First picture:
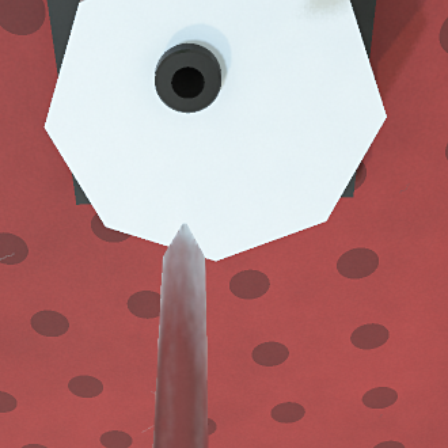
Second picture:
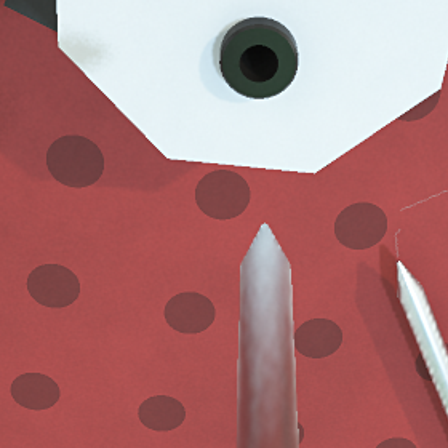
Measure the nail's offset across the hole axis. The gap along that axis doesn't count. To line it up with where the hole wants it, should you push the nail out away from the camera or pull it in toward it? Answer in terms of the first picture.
Pull in
